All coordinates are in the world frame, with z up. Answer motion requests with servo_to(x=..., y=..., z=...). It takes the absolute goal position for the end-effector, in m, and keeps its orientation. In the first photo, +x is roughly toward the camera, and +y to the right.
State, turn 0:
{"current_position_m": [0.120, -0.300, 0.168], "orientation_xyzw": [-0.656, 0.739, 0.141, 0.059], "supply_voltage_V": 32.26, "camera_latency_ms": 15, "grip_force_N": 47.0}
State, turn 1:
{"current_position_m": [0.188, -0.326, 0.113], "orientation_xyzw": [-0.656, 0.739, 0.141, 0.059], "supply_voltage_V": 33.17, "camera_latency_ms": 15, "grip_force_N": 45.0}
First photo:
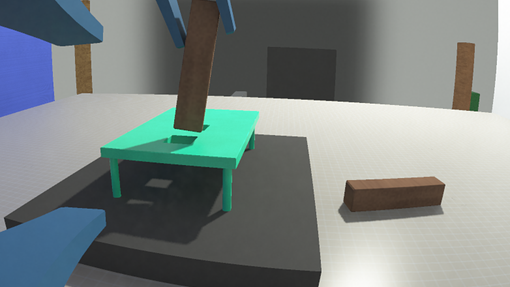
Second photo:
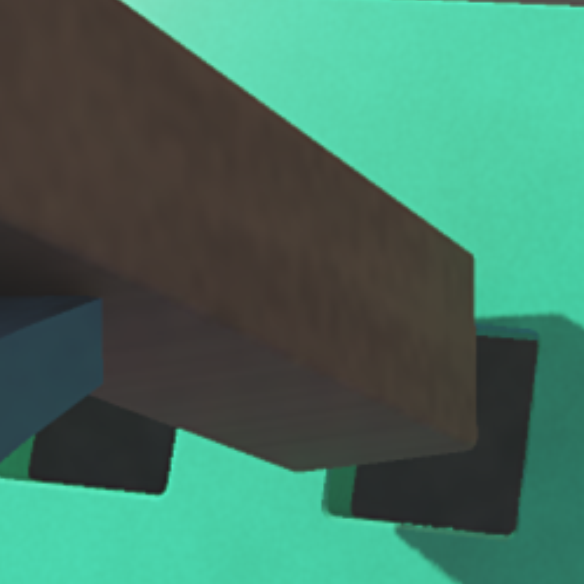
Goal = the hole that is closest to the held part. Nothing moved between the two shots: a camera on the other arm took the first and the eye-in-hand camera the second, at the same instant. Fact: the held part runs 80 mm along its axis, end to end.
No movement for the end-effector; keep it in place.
servo_to(x=0.188, y=-0.326, z=0.113)
